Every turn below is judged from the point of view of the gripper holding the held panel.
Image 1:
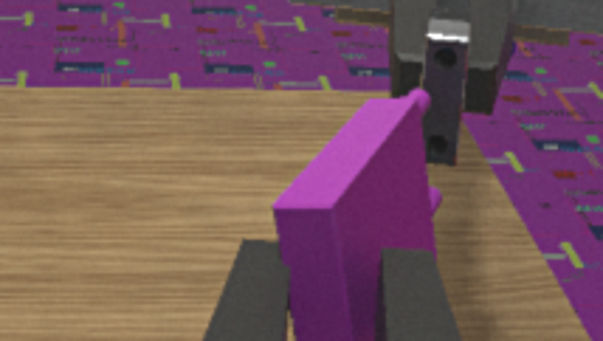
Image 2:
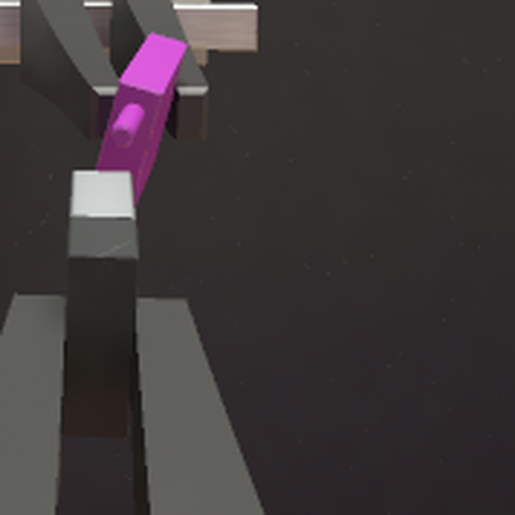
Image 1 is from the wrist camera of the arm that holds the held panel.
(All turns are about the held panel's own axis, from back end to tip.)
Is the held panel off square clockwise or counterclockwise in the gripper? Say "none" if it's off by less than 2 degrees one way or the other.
Counterclockwise

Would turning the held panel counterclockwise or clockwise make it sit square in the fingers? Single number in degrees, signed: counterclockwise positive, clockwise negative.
-12.2

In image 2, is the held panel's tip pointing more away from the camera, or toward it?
Toward
